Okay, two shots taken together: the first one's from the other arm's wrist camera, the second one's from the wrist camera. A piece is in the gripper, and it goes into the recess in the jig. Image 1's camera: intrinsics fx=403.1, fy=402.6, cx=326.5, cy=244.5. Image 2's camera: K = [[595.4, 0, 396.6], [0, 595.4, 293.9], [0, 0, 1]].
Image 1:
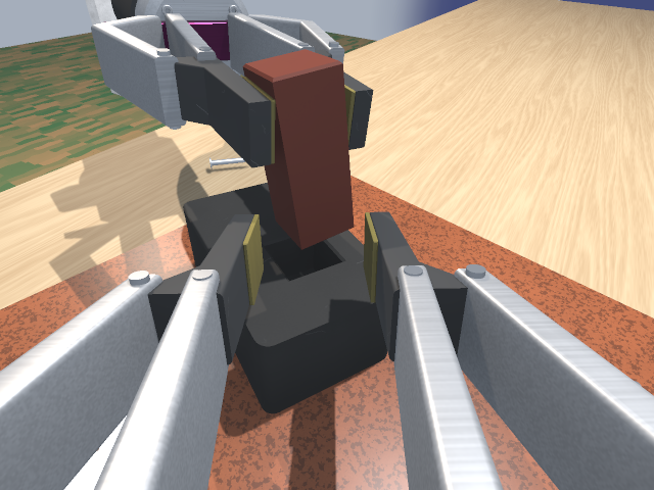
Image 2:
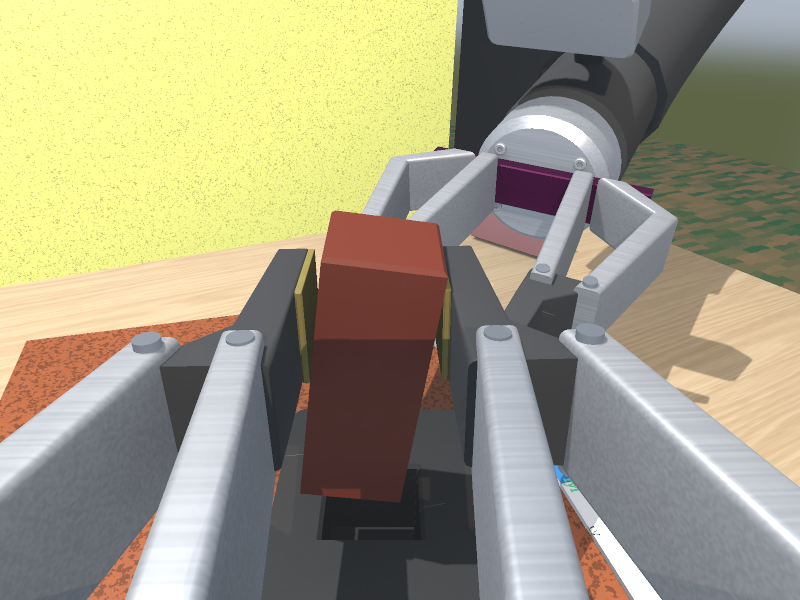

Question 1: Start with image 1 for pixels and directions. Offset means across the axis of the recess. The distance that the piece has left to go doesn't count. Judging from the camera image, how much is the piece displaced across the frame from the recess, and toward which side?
4.8 mm toward the right

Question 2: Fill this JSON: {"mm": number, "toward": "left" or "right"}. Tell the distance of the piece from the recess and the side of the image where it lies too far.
{"mm": 4.8, "toward": "right"}

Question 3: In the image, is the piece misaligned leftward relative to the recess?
No

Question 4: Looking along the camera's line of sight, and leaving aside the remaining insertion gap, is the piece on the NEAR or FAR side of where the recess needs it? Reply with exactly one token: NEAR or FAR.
FAR

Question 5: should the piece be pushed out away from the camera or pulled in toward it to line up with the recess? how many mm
pulled in toward the camera, 2.5 mm

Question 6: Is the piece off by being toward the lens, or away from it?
Away from the lens, 2.5 mm.

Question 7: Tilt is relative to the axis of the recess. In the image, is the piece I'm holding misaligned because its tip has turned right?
Yes

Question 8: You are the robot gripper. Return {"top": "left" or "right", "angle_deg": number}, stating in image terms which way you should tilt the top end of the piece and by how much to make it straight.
{"top": "right", "angle_deg": 8}

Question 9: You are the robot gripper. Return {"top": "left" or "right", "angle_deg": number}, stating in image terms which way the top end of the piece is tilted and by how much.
{"top": "left", "angle_deg": 8}
